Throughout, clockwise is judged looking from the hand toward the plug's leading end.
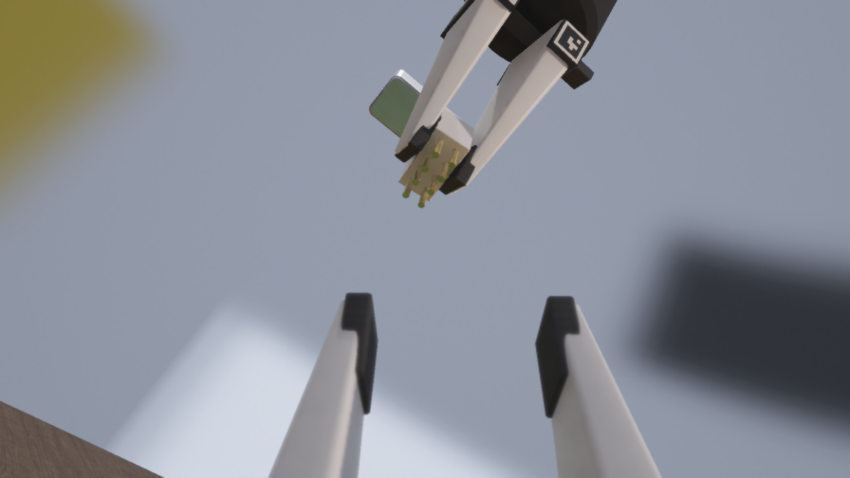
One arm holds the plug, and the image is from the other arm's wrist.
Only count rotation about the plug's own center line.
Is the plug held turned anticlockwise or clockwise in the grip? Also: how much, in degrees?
5.5 degrees clockwise
